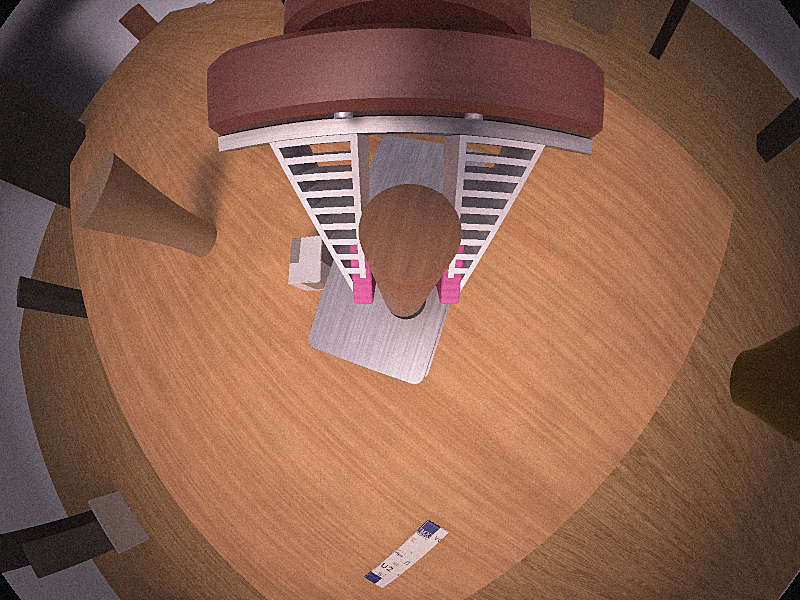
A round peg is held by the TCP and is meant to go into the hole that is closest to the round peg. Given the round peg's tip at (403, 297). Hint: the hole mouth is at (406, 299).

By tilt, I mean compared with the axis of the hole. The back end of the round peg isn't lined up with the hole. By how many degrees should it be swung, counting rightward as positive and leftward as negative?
-10°

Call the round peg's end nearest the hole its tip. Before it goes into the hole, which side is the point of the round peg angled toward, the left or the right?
It's angled toward the left.

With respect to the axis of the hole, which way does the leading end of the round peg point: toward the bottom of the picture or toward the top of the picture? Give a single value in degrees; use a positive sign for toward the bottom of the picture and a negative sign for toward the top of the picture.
-1

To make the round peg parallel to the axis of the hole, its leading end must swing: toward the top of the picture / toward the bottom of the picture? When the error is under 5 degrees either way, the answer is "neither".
neither

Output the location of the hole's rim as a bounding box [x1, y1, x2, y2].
[386, 279, 426, 319]

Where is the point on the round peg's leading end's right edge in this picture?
(423, 297)

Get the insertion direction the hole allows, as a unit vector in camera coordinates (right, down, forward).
[0.17, 0.15, 0.97]

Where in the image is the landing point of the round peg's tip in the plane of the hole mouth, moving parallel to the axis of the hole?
(405, 299)
